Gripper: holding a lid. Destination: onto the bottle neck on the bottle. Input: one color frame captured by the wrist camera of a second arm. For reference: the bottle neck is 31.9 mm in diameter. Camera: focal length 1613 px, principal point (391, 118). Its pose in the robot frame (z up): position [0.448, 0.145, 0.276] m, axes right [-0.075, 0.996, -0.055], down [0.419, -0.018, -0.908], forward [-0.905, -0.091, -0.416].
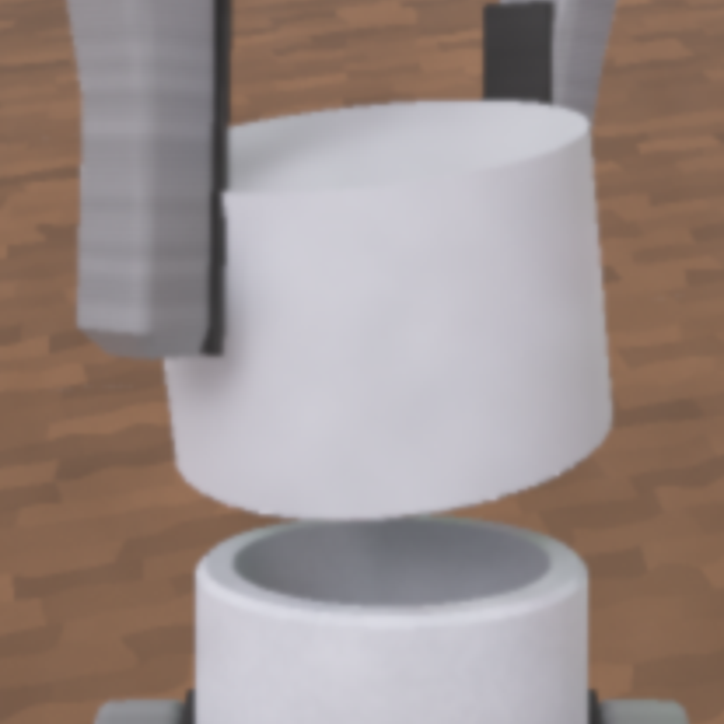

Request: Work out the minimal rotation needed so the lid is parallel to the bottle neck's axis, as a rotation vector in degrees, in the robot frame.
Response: [-4, -10, -2]

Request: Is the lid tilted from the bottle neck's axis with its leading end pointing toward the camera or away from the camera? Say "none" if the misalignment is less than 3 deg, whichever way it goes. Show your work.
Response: If it were straight, the lid would be seen about 79° from end-on
It's seen about 70° from end-on
Its rear end leans 79 - 70 = 9° toward the camera, so its leading end points away from the camera
Answer: away

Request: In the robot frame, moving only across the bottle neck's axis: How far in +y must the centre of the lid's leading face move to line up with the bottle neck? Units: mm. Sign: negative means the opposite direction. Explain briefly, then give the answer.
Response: Move right ≈ -0.2 mm, along [-0.07, 1.00, -0.05]
Move away from the camera ≈ -3.4 mm, along [-0.90, -0.09, -0.42]
y: -0.2 × 1.0 + -3.4 × -0.09 = 0.1 mm
Answer: 0.1

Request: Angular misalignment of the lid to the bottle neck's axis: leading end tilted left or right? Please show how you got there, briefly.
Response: Leading end at (394, 430)
20 mm back along its center line: (370, 198)
If it were straight, that would be at (394, 192)
The difference has a component of 23.6 px left
At about 12.06 px/mm, that's 23.6 / 12.06 = 2.0 mm
Its rear end leans asin(2.0 / 20) = 6° that way, so its leading end points right
Answer: right

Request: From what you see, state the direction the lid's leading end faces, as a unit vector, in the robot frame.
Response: [0.25, 0.06, -0.97]
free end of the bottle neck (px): (391, 558)
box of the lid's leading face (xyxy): [177, 359, 611, 521]
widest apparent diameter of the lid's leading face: 437 px
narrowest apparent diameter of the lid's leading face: 156 px
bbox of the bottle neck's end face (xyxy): [204, 514, 579, 615]
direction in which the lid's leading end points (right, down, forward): [0.10, 0.98, 0.17]
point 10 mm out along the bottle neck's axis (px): (391, 436)
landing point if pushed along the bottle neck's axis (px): (394, 548)
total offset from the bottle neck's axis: 3.4 mm
